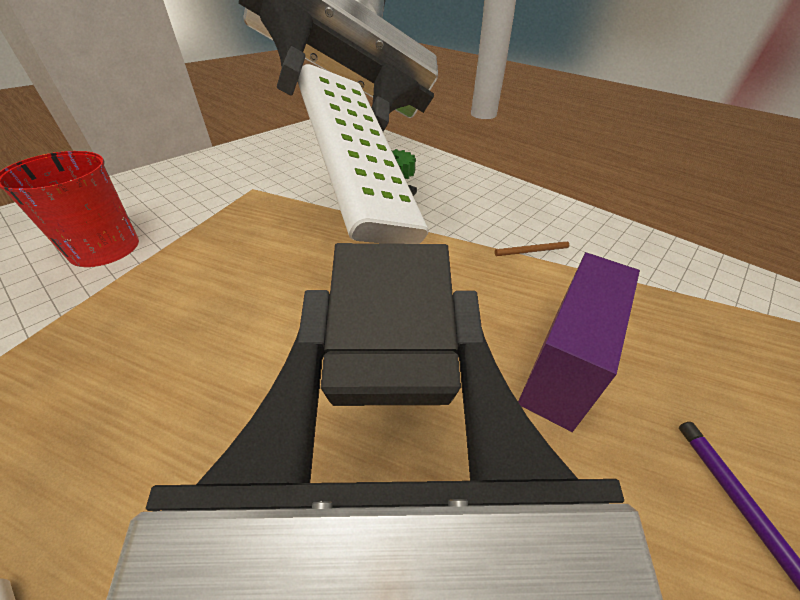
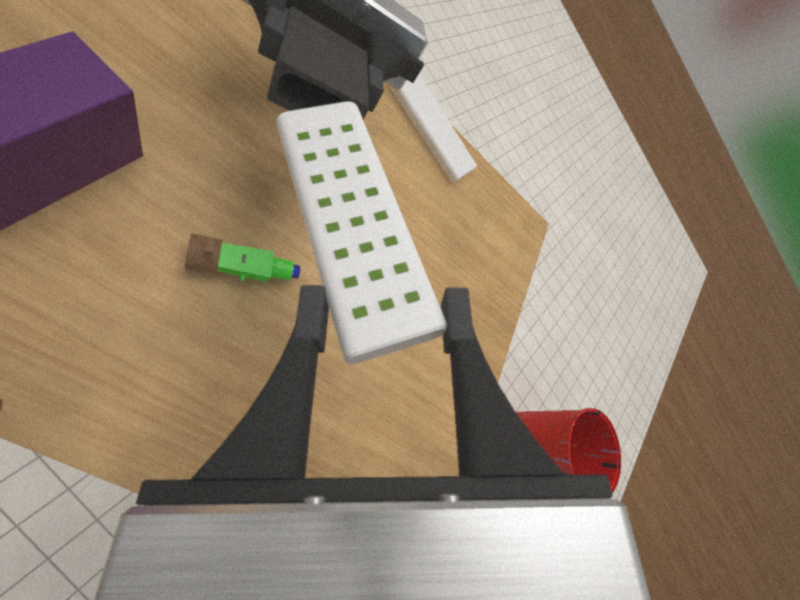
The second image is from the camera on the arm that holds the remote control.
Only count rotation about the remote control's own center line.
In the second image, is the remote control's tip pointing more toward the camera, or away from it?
Away
